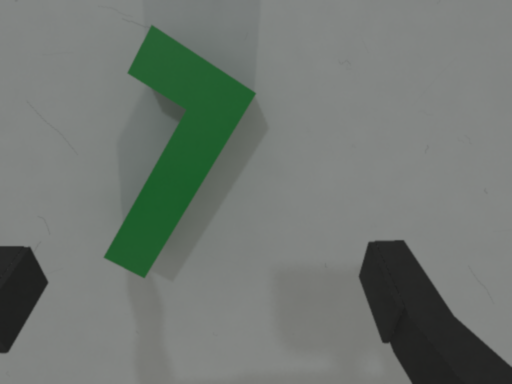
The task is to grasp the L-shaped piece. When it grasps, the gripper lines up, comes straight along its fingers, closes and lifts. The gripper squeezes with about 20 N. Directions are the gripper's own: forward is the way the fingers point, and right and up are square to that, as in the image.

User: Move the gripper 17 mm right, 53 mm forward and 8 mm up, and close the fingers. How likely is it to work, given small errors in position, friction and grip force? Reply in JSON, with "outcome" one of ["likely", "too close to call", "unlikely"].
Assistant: {"outcome": "likely"}
